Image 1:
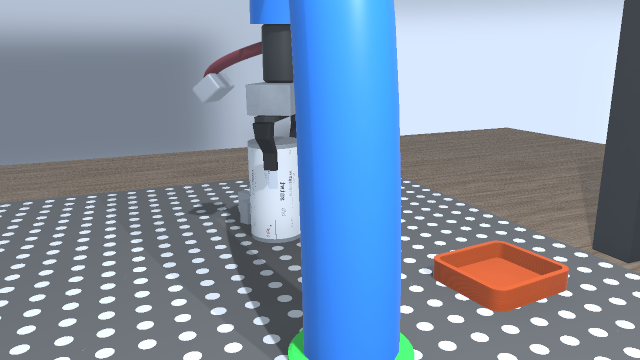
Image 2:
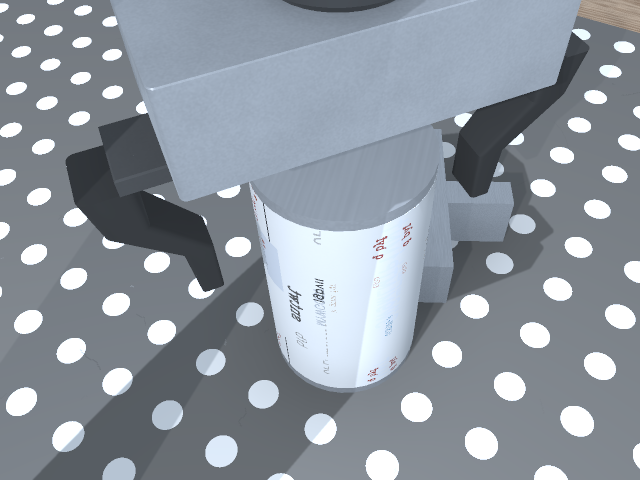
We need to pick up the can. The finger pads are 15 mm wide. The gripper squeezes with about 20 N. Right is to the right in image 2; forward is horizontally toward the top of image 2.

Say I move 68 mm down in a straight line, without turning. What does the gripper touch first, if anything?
The can
